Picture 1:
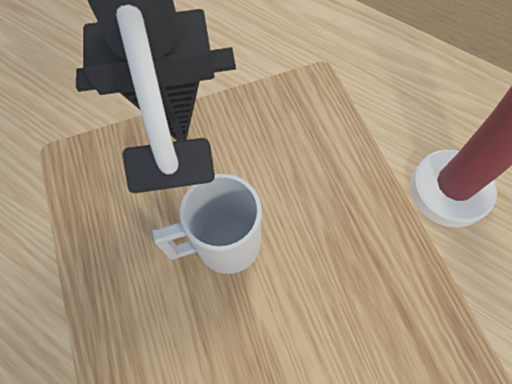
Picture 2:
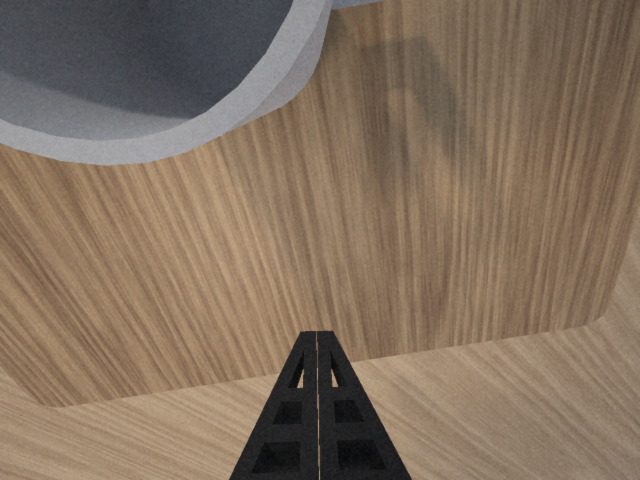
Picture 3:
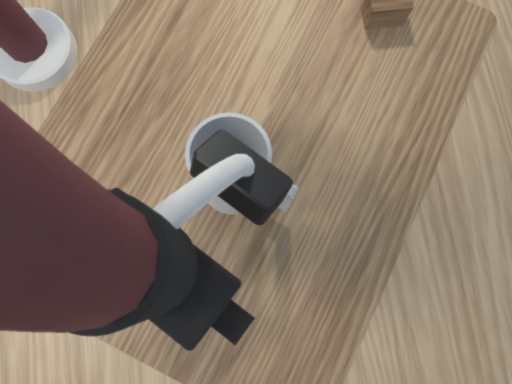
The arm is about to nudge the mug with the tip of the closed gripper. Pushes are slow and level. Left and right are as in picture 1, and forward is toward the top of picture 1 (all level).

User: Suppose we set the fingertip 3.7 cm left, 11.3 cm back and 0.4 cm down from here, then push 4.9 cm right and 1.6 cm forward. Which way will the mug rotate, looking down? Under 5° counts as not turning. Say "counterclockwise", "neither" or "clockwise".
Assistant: neither
